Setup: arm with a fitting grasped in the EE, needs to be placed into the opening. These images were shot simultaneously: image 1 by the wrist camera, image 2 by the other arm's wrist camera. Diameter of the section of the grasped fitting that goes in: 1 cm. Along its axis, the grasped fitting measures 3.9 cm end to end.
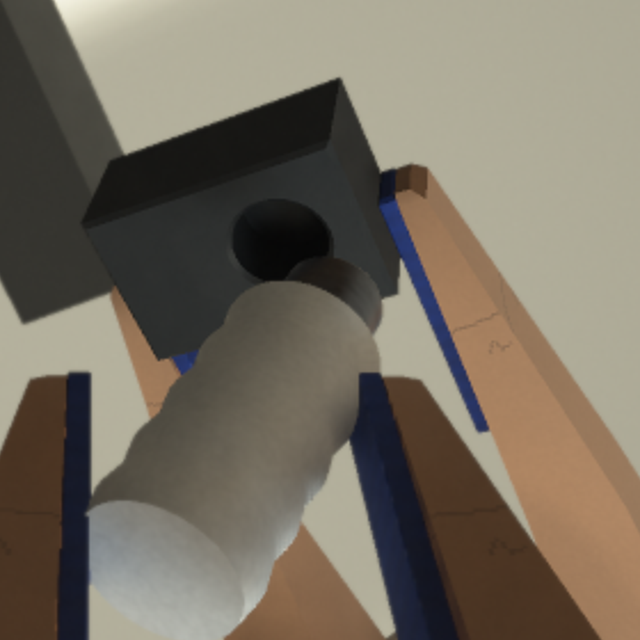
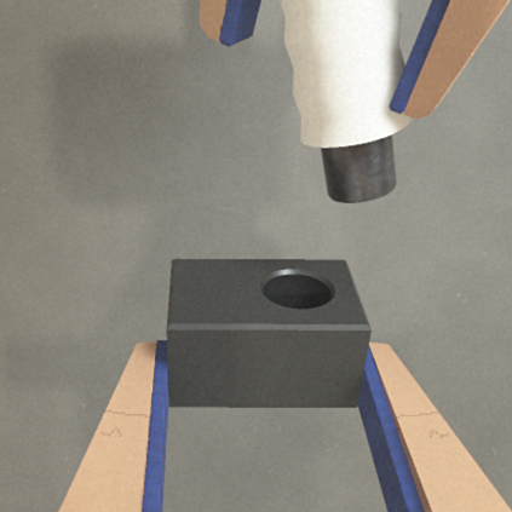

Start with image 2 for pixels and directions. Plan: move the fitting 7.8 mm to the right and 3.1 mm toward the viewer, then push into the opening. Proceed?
No. That move goes the wrong way. Swing the fitting's tail end 14.8° to the right and 2.9° toward the viewer, pivoting on its tip. Move the fitting 7.8 mm to the left and 3.1 mm toward the viewer. Then slide it straight in.
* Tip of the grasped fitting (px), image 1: (334, 299)
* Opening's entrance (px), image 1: (279, 246)
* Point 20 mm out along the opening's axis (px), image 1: (256, 354)
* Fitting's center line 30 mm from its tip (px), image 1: (207, 496)
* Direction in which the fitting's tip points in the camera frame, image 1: [0.46, -0.54, 0.70]
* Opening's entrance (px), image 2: (297, 288)
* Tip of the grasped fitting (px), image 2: (361, 190)
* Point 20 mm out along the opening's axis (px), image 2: (309, 169)
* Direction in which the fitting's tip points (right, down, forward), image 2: [0.23, 0.85, 0.47]
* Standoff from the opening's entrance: 16.2 mm
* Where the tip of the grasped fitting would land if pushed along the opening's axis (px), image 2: (347, 284)
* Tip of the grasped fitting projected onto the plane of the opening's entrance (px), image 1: (345, 213)
